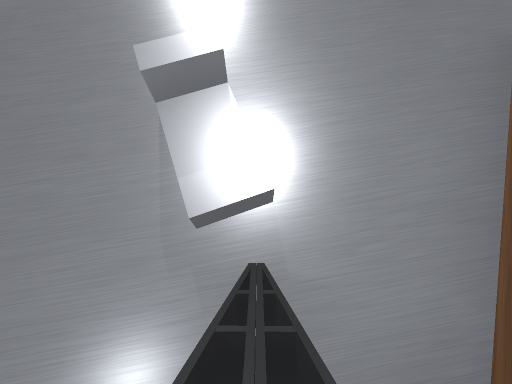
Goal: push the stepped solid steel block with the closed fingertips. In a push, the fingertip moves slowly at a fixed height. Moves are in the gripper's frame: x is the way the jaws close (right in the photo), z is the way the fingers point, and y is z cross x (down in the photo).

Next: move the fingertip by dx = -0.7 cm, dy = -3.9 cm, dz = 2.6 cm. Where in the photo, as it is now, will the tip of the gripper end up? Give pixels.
[242, 178]

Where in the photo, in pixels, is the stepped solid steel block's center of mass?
[203, 123]

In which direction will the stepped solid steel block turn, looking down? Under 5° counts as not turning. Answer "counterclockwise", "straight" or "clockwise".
counterclockwise

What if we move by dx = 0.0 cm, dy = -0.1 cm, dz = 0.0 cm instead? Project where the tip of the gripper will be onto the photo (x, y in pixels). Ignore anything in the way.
[256, 269]

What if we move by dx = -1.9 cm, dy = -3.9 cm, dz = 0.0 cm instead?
[210, 186]

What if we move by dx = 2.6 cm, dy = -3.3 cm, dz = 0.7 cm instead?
[315, 195]
